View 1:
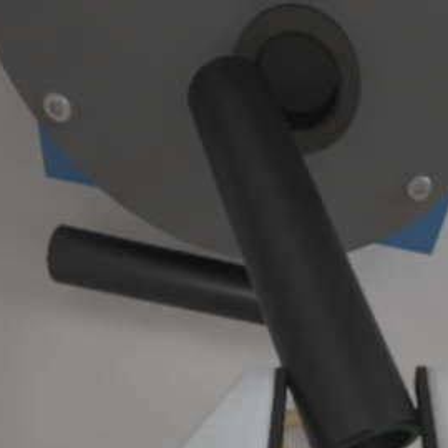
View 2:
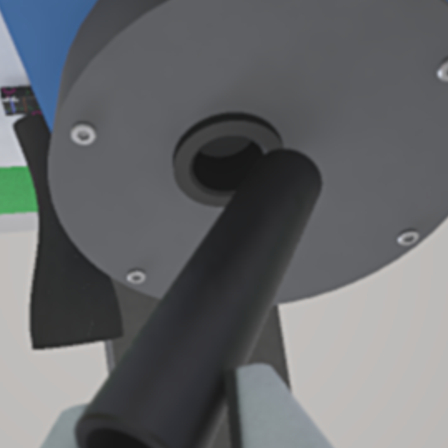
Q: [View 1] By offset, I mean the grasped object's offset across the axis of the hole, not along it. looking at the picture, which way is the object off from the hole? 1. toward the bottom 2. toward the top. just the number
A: 2
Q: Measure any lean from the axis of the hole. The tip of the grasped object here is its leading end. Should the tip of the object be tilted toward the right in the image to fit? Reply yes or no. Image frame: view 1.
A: yes
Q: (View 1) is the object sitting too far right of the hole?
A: no
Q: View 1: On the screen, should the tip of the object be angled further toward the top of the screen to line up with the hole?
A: No
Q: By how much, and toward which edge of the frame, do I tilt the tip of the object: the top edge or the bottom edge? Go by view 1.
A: 21° toward the bottom edge
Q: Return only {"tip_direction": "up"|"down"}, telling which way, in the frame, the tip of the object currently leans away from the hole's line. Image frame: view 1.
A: {"tip_direction": "up"}
